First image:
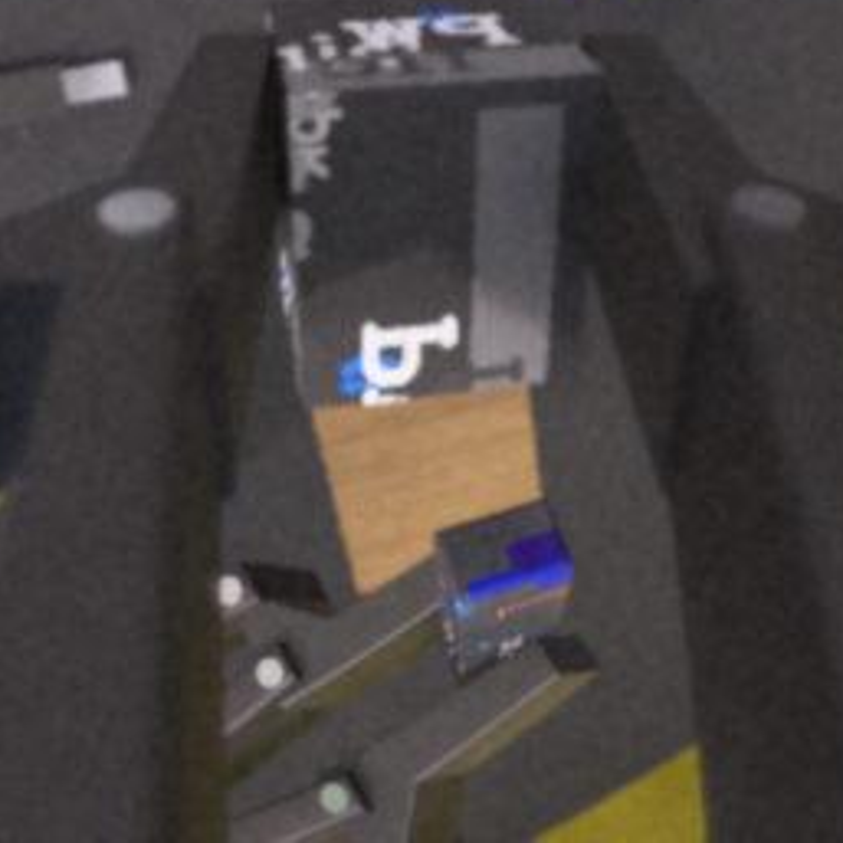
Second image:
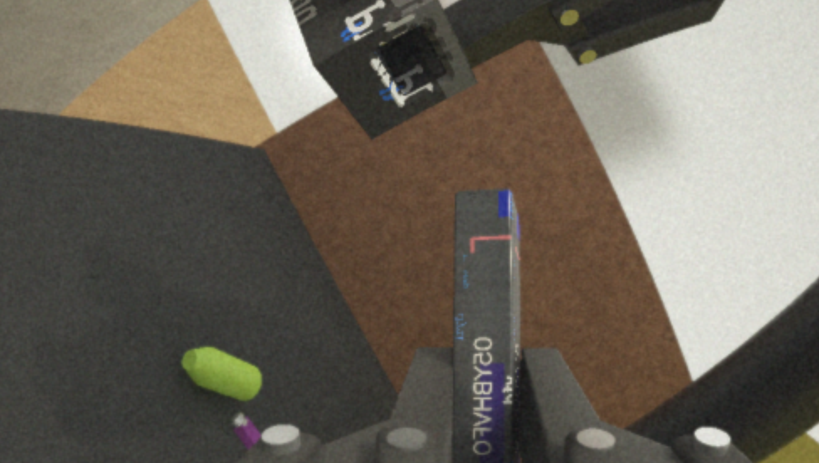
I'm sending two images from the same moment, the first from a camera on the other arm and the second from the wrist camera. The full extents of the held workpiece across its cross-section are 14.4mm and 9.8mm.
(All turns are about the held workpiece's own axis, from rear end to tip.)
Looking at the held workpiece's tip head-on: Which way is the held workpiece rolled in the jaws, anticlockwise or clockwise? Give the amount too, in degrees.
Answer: clockwise, 11°
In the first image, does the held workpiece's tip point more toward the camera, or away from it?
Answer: toward
